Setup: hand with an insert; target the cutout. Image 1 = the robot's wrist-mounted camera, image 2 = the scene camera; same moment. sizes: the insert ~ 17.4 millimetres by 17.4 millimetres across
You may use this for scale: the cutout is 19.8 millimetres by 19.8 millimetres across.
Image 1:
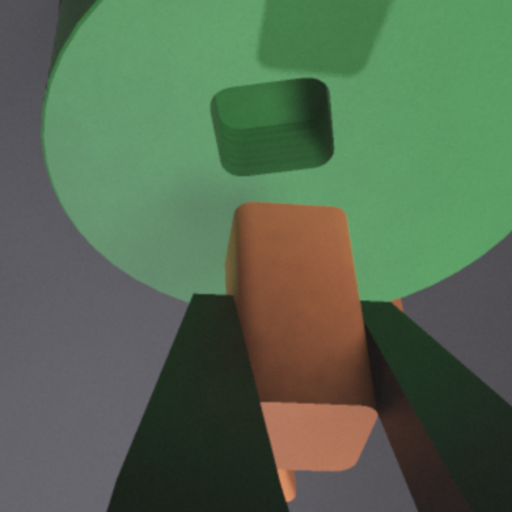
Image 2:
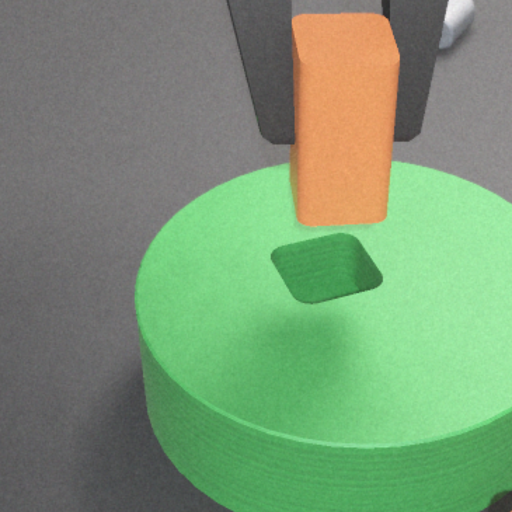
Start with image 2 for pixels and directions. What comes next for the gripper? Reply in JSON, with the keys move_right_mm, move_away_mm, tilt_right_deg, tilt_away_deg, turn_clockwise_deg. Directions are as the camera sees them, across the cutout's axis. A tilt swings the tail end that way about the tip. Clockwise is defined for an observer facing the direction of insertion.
{"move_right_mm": -1.8, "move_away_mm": 4.5, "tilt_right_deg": -1, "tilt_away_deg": 1, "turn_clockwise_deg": -15}
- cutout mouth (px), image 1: (273, 129)
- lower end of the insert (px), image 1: (284, 242)
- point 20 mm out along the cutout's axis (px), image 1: (280, 213)
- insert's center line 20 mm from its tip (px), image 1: (293, 347)
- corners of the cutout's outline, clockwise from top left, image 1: (206, 90), (328, 74), (335, 165), (223, 179)
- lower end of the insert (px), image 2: (337, 196)
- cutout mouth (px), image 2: (326, 267)
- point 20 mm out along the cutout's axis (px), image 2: (328, 189)
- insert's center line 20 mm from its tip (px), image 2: (341, 110)
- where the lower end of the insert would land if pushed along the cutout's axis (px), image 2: (335, 281)
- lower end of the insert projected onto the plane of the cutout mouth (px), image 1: (275, 150)

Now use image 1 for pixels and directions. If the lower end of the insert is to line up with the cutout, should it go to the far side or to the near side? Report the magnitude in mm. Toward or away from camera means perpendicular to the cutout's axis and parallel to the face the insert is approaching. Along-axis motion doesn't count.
4.8 mm to the near side

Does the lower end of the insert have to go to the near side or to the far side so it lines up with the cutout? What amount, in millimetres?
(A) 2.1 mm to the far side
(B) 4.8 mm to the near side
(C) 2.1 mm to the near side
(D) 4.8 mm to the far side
B
